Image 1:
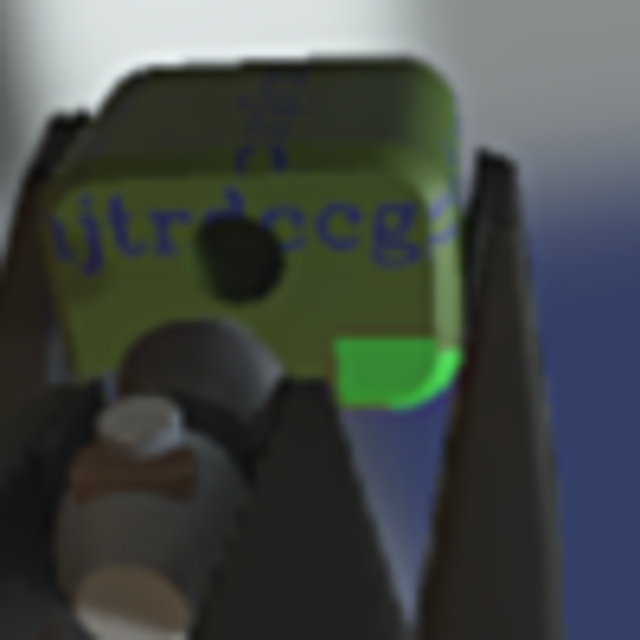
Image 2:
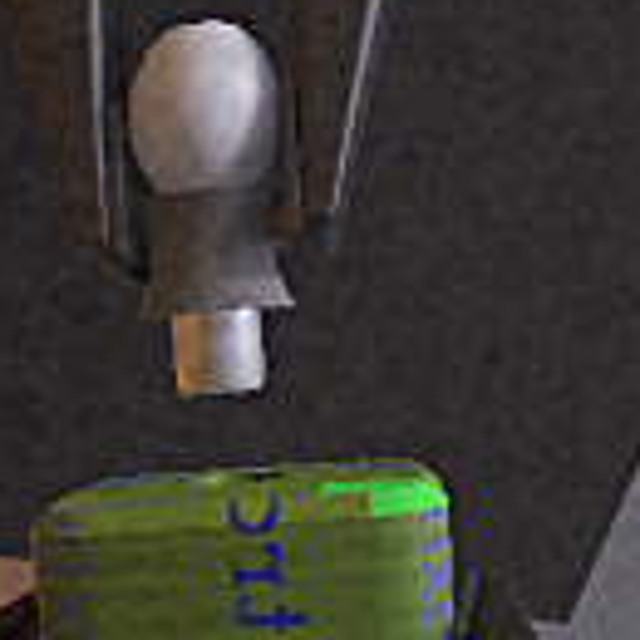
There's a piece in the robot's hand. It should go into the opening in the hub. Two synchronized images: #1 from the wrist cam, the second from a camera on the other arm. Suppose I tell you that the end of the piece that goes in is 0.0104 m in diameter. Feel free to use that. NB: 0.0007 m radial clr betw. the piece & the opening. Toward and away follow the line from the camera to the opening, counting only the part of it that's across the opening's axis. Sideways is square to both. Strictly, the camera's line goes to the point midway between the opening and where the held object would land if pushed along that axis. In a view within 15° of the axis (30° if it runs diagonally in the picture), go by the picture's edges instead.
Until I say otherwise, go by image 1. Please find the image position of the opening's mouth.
(235, 260)

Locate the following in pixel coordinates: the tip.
(218, 353)

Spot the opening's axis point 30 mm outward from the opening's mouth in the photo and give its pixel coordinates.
(189, 401)

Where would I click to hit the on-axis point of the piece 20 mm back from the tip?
(182, 455)

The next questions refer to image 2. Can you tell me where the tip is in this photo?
(221, 391)

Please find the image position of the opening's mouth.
(240, 478)

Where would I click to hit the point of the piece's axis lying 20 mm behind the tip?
(210, 224)

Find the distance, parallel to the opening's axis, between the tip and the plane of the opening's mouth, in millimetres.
11.2 mm

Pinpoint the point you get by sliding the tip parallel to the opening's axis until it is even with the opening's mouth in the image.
(227, 484)

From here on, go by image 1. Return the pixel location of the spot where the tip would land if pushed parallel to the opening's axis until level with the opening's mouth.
(233, 304)

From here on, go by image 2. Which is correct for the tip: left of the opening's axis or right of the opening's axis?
Left

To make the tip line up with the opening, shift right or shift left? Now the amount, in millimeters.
1.6 mm right

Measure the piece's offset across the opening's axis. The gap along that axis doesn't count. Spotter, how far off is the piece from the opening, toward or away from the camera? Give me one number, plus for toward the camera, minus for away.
+5.5 mm

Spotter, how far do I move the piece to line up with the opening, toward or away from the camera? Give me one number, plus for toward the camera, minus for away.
-5.5 mm

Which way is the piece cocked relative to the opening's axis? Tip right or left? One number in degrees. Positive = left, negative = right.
-1
